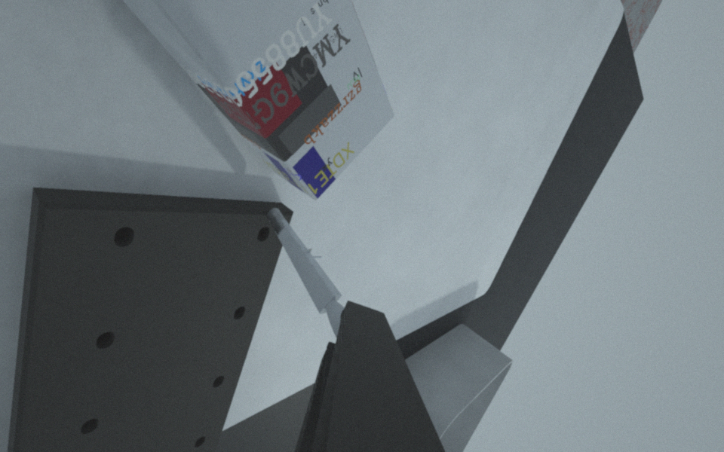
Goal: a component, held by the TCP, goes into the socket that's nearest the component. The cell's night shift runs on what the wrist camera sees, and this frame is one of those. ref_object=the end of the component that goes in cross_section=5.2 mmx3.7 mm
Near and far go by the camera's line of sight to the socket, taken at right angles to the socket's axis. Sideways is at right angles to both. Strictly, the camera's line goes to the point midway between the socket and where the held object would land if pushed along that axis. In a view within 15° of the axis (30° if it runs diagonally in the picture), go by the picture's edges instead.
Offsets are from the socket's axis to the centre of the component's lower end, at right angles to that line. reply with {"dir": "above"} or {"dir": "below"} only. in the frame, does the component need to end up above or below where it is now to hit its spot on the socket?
{"dir": "below"}
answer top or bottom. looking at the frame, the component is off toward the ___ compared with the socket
top
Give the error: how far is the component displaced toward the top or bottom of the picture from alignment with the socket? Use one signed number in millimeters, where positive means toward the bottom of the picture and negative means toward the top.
-8 mm
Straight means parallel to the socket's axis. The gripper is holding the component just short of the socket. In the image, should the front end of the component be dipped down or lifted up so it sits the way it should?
down
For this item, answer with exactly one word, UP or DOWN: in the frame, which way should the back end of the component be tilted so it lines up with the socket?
UP
